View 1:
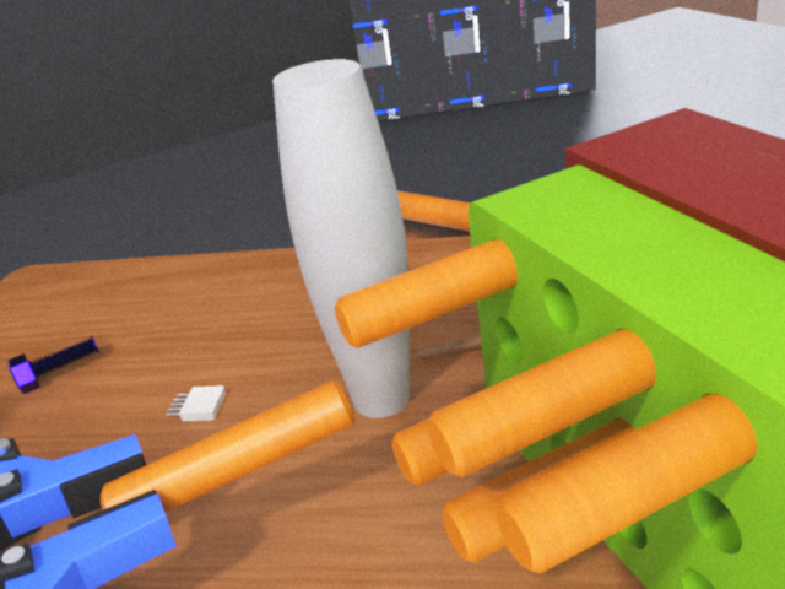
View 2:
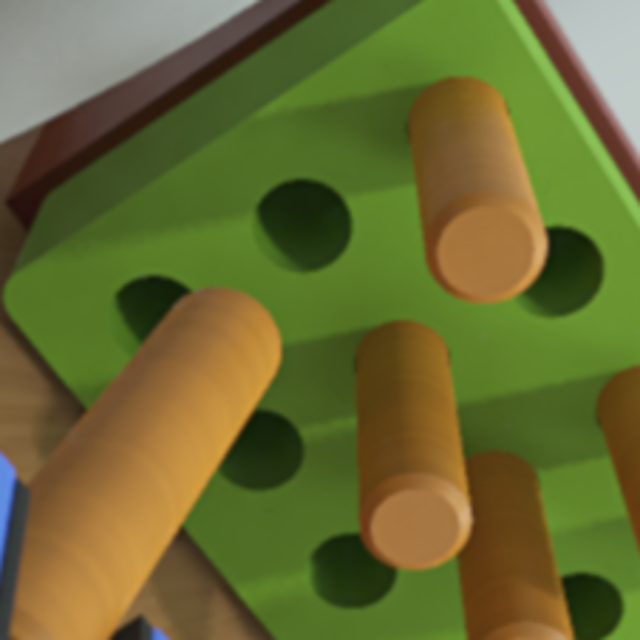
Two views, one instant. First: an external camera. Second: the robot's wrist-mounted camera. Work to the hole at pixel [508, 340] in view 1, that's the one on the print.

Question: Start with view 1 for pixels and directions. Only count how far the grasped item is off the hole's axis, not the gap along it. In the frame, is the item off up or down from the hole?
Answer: up

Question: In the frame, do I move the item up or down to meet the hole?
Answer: down

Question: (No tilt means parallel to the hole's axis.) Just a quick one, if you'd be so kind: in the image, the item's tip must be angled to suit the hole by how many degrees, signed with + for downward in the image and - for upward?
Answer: +2°

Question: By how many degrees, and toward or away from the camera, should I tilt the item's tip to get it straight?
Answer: 12 degrees, away from the camera.

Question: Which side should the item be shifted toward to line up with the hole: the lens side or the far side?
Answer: the lens side

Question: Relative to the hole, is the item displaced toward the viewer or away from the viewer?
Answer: Away from the viewer

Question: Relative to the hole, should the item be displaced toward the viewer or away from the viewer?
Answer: Toward the viewer
